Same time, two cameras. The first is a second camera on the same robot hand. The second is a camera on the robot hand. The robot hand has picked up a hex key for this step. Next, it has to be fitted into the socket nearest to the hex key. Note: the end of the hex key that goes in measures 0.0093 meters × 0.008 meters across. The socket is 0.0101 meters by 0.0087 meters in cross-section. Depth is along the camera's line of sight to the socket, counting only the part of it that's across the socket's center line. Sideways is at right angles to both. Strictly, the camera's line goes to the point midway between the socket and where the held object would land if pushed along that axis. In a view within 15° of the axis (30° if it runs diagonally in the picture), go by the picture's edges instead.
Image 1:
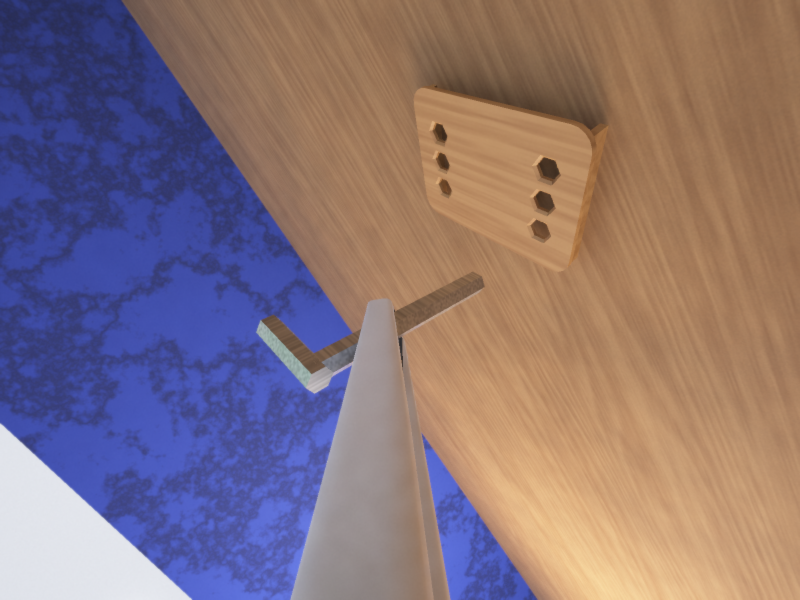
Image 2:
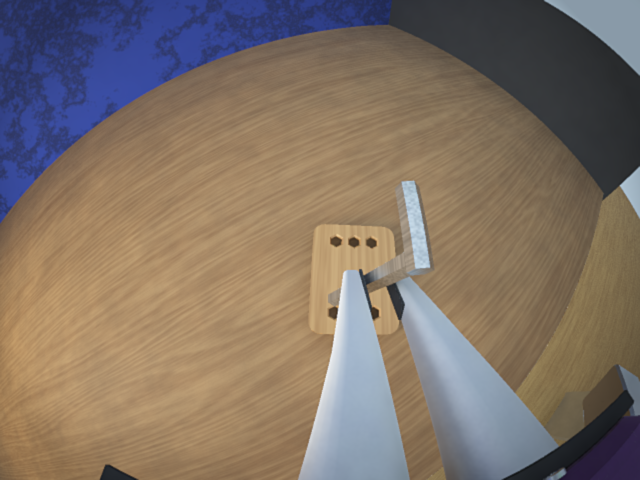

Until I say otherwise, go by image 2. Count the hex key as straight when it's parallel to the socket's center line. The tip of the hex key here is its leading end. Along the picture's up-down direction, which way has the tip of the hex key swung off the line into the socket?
Upward

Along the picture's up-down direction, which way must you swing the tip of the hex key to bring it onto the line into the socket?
Downward

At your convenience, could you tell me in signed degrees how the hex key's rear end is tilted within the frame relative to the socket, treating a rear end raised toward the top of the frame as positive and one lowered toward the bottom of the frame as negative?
-2.3°

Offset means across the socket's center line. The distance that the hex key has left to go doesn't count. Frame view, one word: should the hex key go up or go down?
down

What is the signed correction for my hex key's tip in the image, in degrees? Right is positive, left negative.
17.6°

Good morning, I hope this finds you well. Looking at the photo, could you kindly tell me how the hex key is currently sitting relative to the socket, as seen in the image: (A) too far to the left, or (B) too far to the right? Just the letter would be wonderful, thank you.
A

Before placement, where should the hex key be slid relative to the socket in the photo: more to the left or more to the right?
It should be slid more to the right.

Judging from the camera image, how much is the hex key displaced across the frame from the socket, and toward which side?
2.7 mm toward the left
